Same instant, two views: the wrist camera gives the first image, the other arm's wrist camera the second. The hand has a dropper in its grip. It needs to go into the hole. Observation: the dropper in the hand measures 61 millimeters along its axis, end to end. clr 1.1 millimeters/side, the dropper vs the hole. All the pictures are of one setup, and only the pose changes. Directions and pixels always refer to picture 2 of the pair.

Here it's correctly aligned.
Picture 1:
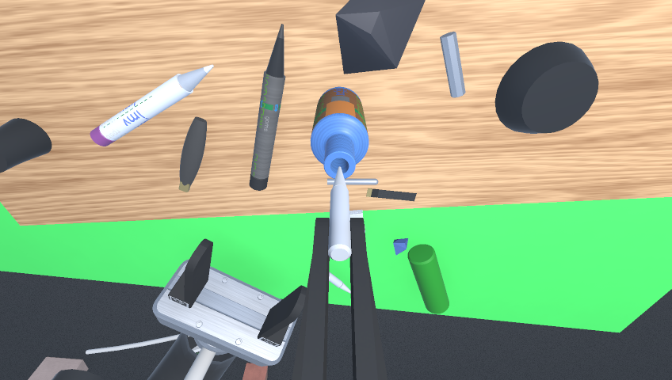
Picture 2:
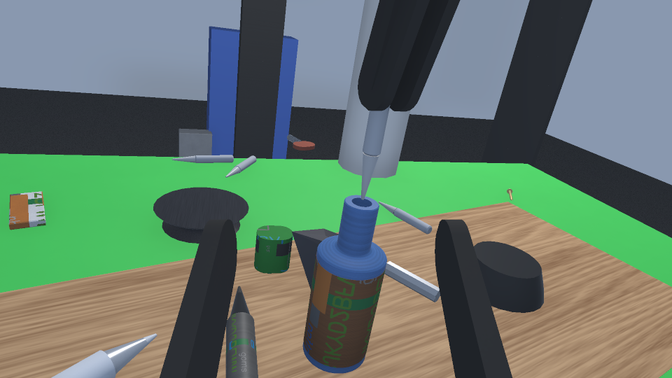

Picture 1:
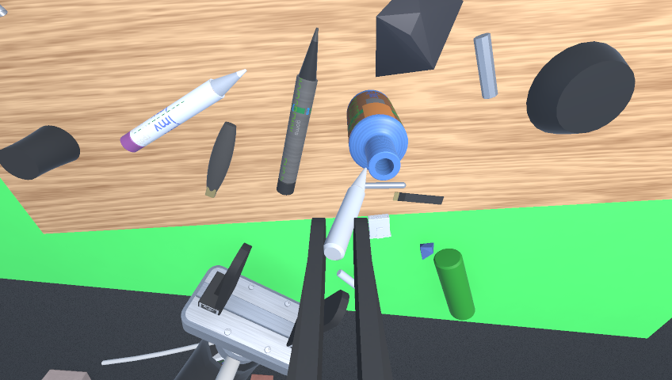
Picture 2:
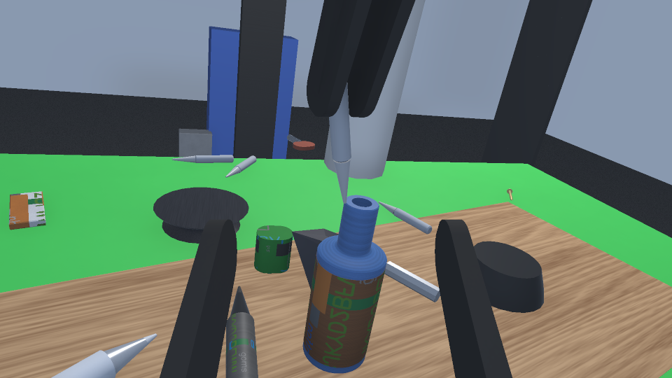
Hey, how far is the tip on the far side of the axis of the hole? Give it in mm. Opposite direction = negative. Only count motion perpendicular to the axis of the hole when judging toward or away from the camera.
-6

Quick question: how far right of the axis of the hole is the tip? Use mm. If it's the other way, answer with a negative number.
-8

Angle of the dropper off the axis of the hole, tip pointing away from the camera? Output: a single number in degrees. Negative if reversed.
10

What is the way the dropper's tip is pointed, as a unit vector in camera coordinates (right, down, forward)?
[0.07, 0.85, 0.53]

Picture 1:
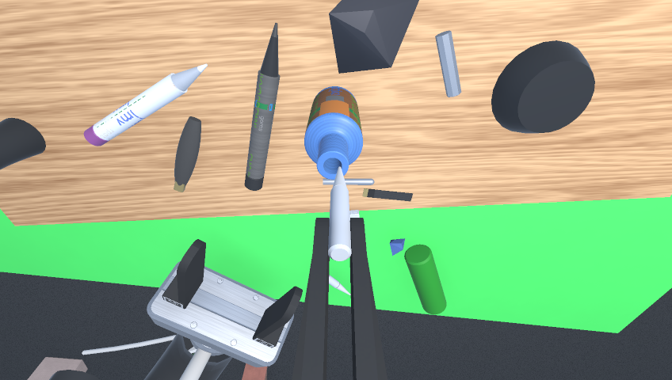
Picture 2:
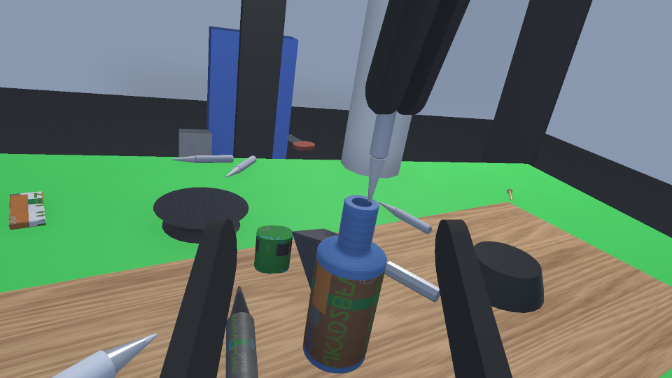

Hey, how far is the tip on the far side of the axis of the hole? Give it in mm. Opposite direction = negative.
2

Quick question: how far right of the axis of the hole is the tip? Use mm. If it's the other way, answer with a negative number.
3

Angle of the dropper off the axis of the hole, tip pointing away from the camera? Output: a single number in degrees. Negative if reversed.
0

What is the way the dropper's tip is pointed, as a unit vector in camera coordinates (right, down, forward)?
[-0.15, 0.91, 0.39]

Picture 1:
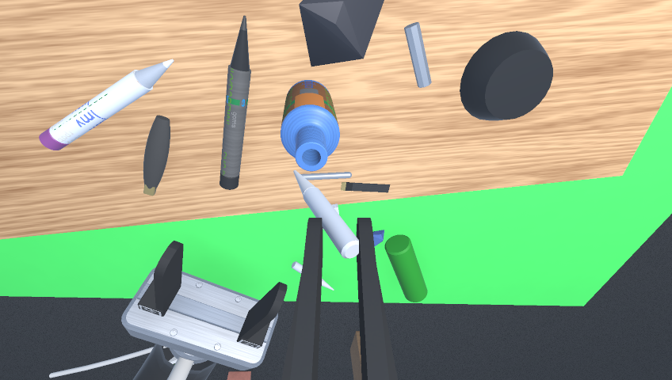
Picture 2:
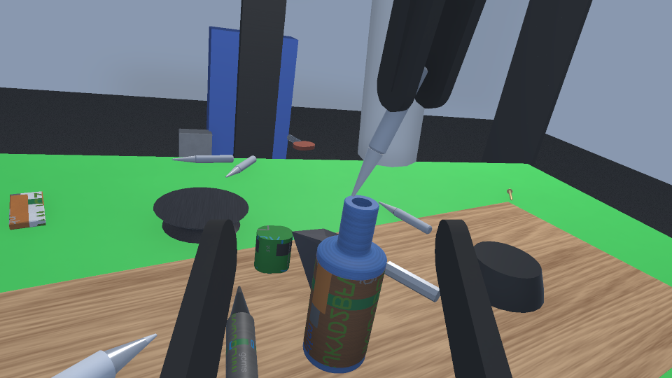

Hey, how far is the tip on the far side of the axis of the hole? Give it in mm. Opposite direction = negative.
-8

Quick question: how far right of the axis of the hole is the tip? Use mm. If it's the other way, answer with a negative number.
-5

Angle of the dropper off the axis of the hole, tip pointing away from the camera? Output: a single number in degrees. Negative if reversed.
-12

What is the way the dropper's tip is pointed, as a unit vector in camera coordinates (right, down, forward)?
[-0.44, 0.87, 0.20]

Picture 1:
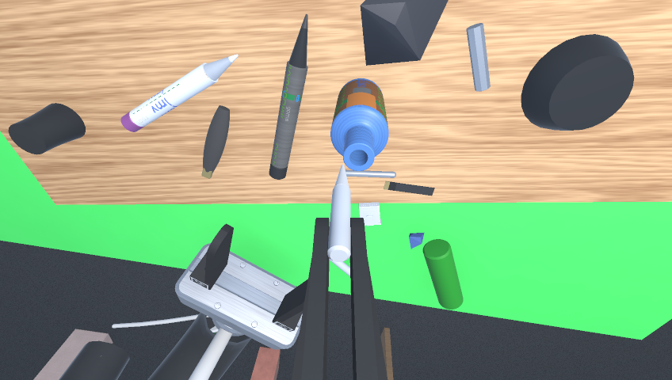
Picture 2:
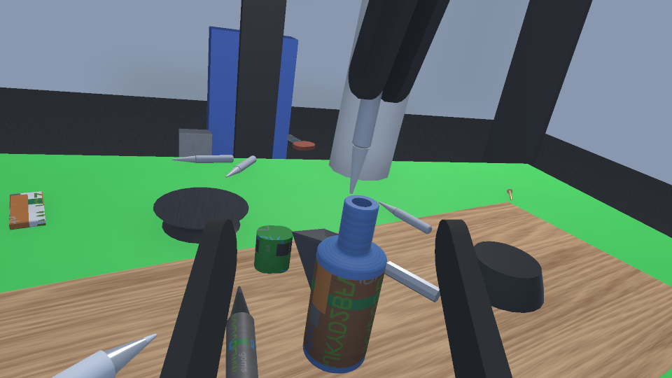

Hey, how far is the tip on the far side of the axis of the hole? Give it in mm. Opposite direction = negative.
-6

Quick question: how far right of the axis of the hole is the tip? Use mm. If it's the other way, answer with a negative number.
-6

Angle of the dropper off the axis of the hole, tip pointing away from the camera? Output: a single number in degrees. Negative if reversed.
-1

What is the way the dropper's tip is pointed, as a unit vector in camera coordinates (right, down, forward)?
[-0.18, 0.91, 0.37]
